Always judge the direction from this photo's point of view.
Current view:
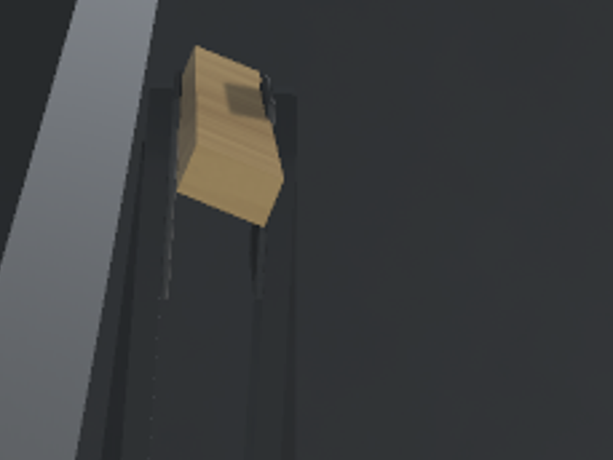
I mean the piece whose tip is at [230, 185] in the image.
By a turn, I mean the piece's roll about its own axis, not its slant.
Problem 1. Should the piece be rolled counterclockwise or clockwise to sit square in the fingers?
counterclockwise
